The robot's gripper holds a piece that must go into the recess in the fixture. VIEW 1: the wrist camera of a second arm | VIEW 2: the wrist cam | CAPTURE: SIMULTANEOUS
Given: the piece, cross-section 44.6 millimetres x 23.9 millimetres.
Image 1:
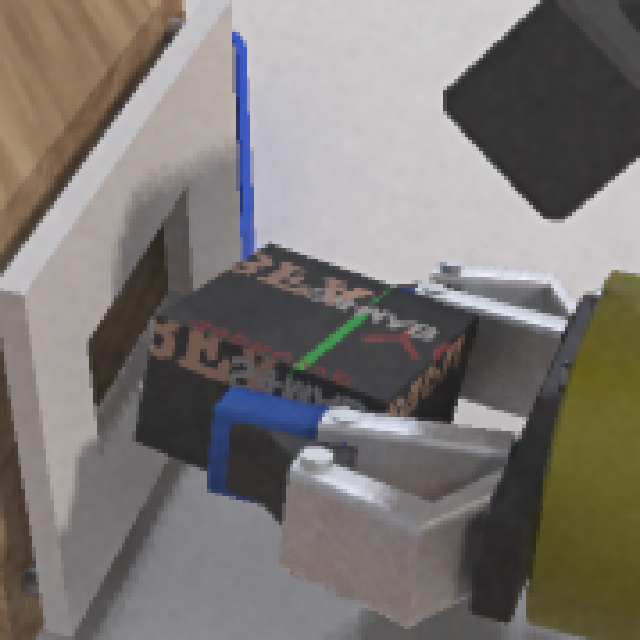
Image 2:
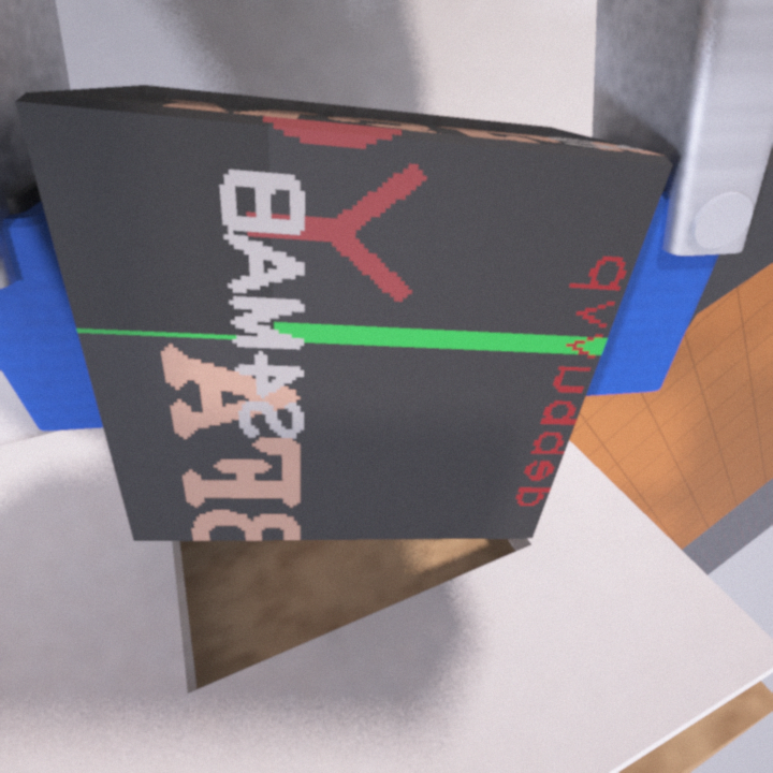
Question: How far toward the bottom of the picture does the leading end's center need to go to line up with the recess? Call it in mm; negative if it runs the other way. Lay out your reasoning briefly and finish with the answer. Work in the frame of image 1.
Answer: Leading end at [202, 336], recess at [144, 316]
Gap along the axis ≈ 11.5 mm
Pushed straight in, it lands at [143, 324]
Its miss has a component of 7.5 px toward the bottom of the picture
Scale that way ≈ 5.55 px/mm
Offset = 7.5 / 5.55 = 1.4 mm
So: -1.4
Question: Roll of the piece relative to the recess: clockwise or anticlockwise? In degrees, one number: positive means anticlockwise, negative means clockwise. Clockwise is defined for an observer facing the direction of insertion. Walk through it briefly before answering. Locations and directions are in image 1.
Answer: Across its leading end, its midline runs from [192, 393] to [213, 278]
Matched to the recess, that would run from [202, 383] to [203, 287]
So it's rolled about 19° clockwise
So: -19
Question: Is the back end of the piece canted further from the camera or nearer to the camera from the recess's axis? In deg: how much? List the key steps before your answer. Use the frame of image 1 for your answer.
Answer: If it were straight, the piece would be seen about 73° from end-on
It's seen about 70° from end-on
Its back end leans 73 - 70 = 3° nearer to the camera, so its leading end points further from the camera
So: Nearer, 3 degrees
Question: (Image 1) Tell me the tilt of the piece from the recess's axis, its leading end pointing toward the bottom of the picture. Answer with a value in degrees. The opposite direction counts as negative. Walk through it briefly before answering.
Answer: Leading end at [202, 336]
30 mm back along its center line: [357, 395]
If it were straight, that would be at [367, 371]
The difference has a component of 25.4 px toward the bottom of the picture
At about 5.88 px/mm, that's 25.4 / 5.88 = 4.3 mm
Its back end leans asin(4.3 / 30) = 8° that way, so its leading end points toward the top of the picture
So: -8
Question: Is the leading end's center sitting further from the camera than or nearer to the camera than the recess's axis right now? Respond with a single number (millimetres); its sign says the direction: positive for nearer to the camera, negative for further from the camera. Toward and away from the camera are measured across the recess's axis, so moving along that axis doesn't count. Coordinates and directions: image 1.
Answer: -0.2
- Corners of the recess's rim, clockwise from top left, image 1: [186, 185], [193, 295], [99, 456], [86, 342]
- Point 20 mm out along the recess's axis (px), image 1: [249, 338]
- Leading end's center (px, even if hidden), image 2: [341, 470]
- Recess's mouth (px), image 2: [344, 530]
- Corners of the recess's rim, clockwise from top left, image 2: [169, 516], [443, 427], [532, 544], [187, 693]
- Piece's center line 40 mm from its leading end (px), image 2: [362, 136]
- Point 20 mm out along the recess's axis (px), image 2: [333, 431]
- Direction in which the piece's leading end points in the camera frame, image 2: [-0.09, 0.84, 0.53]
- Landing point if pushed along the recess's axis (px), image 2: [347, 522]
